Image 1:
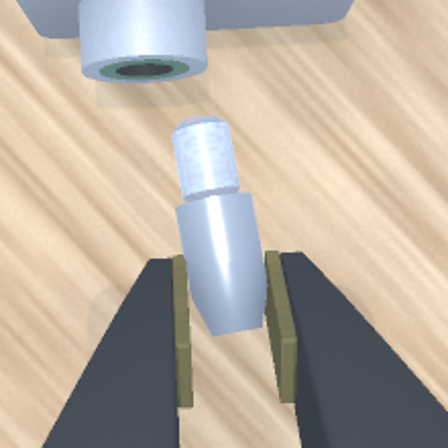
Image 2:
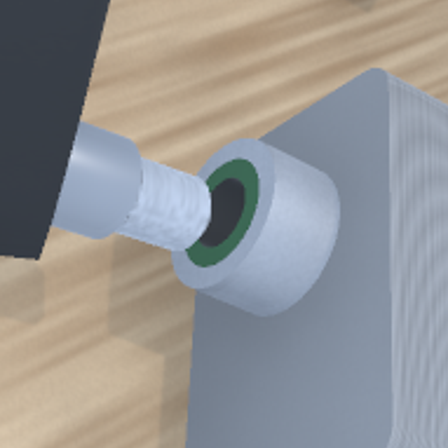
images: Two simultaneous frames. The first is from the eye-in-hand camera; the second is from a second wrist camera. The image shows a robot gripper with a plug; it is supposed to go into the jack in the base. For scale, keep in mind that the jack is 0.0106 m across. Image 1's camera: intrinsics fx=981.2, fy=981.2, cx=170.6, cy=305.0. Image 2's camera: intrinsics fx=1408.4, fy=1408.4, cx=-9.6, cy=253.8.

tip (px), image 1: (198, 121)
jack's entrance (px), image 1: (144, 70)
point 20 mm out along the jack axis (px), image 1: (149, 181)
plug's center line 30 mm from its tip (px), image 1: (230, 293)
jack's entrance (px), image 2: (220, 212)
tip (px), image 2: (193, 216)
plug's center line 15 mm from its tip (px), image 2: (101, 185)
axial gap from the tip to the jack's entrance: 11 mm
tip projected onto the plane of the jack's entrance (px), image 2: (259, 247)
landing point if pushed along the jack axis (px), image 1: (195, 55)
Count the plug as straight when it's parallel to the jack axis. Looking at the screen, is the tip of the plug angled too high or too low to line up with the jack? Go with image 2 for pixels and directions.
Too high
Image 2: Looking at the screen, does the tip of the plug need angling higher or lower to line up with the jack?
Lower
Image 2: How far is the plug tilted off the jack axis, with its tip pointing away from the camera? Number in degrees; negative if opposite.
7
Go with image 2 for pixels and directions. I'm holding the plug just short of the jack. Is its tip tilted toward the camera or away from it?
Away from the camera.
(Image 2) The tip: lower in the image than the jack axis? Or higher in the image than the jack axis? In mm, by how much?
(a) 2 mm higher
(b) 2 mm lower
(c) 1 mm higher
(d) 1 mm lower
b
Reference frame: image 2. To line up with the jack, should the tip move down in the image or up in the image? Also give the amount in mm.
up, 2 mm
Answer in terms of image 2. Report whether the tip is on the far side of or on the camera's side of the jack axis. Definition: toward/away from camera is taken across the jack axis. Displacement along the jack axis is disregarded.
camera's side
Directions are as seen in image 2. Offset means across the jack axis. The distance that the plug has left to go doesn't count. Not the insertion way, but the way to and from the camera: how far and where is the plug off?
13 mm too close to the camera
